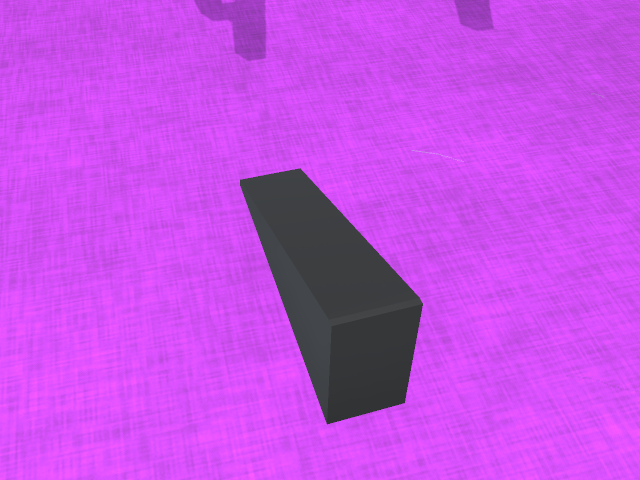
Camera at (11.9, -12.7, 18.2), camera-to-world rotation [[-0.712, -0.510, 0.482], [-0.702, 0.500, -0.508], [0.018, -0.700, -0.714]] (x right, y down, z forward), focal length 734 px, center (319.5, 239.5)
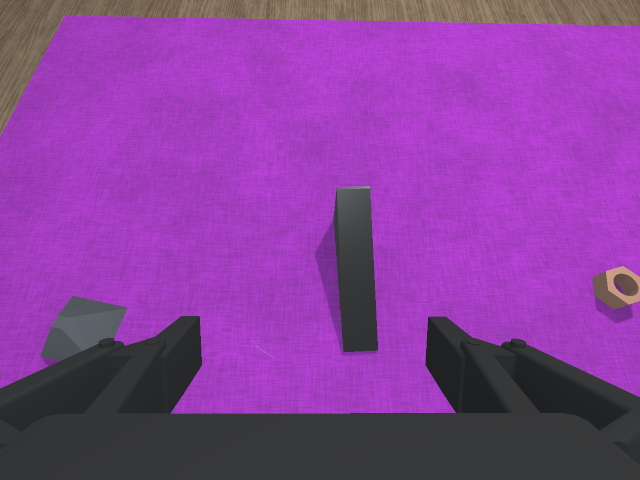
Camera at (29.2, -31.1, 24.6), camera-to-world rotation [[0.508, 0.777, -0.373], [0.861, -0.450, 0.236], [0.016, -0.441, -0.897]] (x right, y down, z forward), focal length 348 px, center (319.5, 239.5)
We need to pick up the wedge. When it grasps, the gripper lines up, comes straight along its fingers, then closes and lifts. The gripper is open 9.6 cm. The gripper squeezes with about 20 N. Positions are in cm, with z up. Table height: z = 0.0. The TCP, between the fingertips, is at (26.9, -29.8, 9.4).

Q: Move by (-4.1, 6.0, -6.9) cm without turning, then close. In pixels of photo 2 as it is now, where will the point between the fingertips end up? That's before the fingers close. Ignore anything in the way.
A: (360, 261)

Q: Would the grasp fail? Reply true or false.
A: false
